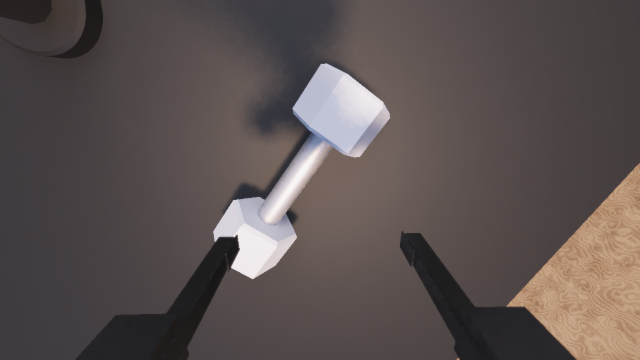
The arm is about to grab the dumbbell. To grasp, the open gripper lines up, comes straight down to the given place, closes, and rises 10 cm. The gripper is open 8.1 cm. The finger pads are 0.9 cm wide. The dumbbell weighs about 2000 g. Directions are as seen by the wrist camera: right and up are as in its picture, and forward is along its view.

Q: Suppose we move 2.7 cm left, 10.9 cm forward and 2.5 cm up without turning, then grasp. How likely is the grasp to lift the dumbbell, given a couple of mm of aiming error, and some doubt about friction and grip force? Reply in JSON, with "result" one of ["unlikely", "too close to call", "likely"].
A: {"result": "unlikely"}

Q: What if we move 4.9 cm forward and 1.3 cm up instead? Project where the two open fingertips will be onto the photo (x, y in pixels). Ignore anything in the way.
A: (262, 206) and (377, 203)

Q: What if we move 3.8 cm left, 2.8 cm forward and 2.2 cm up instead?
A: (192, 195) and (324, 193)

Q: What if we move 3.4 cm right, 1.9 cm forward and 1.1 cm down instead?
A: (309, 252) and (448, 249)

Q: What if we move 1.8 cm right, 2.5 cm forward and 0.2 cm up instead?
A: (283, 227) and (417, 225)

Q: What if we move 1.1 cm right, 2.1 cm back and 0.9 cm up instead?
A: (249, 232) and (443, 229)

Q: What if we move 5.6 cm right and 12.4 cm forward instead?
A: (335, 210) and (415, 209)

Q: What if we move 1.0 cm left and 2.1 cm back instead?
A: (198, 254) and (392, 250)

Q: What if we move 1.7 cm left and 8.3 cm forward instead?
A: (252, 216) and (348, 215)
